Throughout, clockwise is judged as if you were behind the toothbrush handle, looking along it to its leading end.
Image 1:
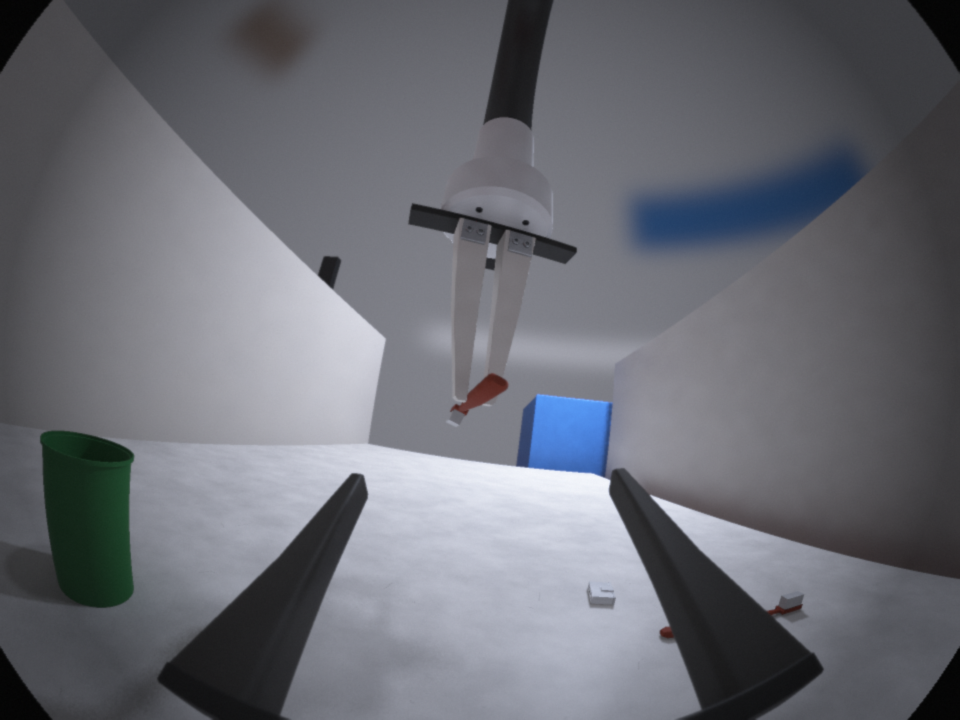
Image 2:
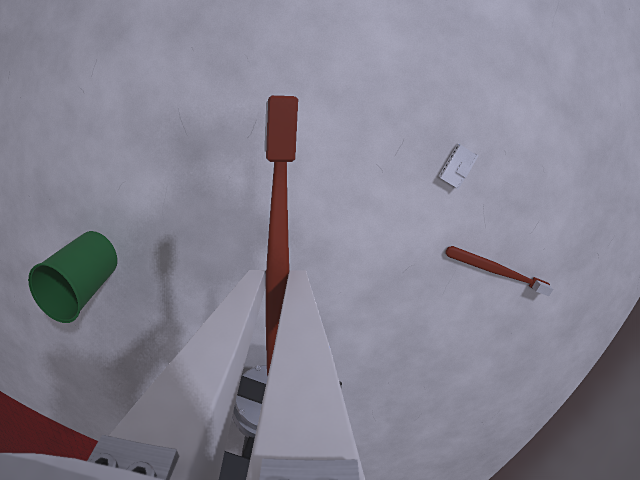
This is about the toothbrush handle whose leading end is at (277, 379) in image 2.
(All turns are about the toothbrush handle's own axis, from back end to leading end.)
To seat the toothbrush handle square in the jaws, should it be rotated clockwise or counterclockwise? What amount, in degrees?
clockwise, 19°
